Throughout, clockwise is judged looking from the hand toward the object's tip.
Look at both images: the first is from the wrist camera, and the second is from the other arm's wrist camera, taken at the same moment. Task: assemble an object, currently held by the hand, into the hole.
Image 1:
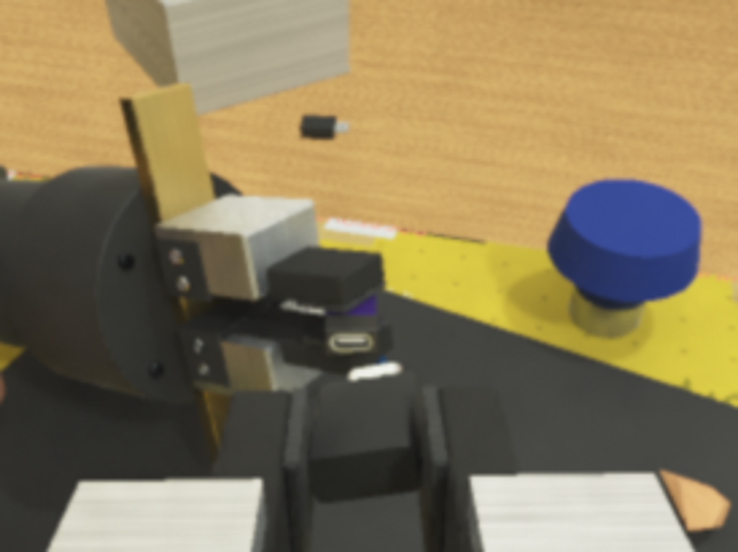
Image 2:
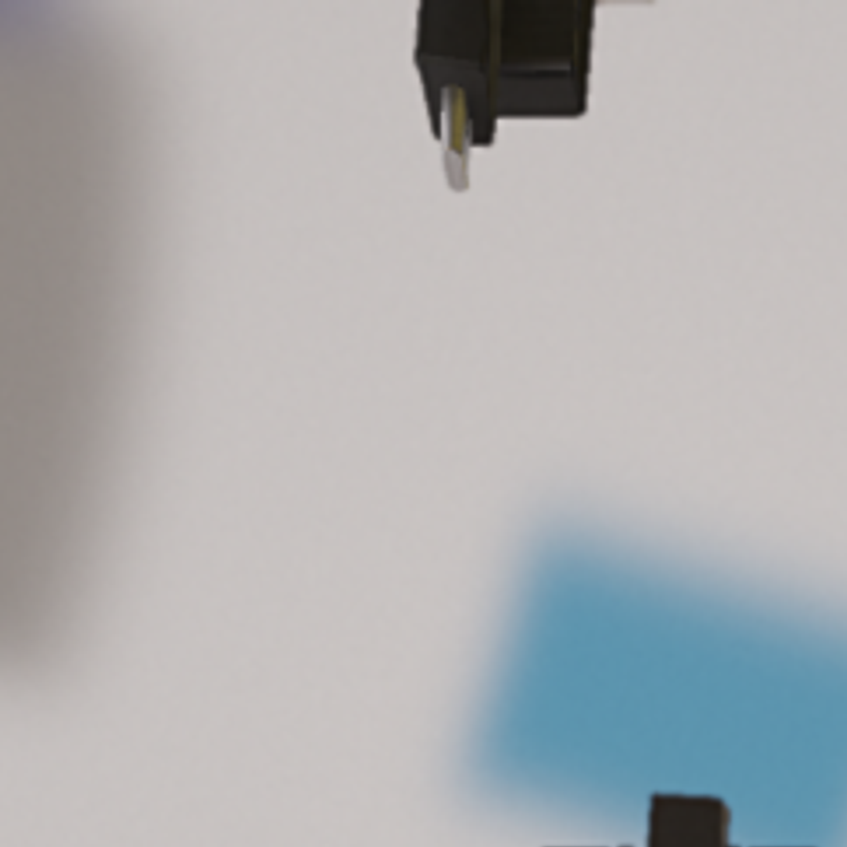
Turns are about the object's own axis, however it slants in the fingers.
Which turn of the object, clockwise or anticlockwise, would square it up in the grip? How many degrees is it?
Clockwise, 12°
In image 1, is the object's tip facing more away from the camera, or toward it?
Away
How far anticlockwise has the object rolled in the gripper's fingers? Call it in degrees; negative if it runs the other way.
+12
